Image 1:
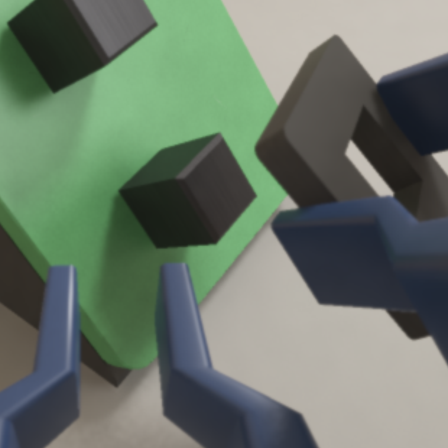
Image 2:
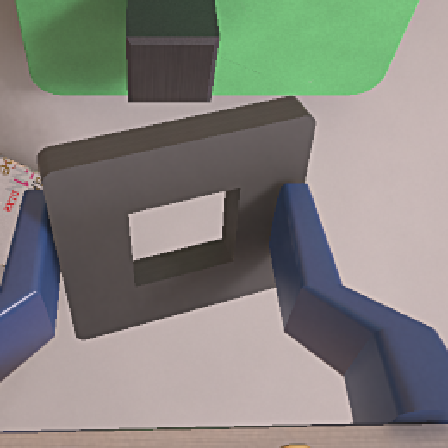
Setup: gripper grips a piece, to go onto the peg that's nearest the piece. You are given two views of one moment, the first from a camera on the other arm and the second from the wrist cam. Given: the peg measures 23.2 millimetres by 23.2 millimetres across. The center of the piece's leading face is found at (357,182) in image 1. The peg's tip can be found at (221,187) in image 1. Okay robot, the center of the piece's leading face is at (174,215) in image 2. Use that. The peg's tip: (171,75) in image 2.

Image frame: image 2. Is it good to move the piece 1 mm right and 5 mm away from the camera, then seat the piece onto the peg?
Not yet. That move goes the wrong way. Tilt the piece's back end 16.2° left and 10.6° away from the camera, pivoting on its leading end. Move the piece 1 mm right and 5 mm towards the camera. Then push it straight on.

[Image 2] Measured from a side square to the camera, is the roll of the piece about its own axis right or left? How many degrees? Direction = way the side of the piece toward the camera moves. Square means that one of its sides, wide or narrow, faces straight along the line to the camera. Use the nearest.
right, 15.7°
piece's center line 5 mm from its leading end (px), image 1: (376,172)
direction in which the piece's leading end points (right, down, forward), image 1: [-0.59, 0.38, 0.71]
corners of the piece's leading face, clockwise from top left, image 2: (34,148), (299,92), (273,262), (71,316)
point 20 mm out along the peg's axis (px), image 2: (174,133)
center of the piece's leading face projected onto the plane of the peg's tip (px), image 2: (168,88)
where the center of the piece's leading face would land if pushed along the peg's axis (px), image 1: (229,201)

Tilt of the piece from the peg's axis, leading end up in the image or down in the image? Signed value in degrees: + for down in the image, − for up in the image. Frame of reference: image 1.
17.6

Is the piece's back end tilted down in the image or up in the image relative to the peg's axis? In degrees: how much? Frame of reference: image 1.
up, 17.6°

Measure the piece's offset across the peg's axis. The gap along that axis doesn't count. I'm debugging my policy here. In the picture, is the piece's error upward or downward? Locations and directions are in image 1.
Downward

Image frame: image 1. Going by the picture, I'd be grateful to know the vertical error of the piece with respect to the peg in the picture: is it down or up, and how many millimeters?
Down, 5 mm
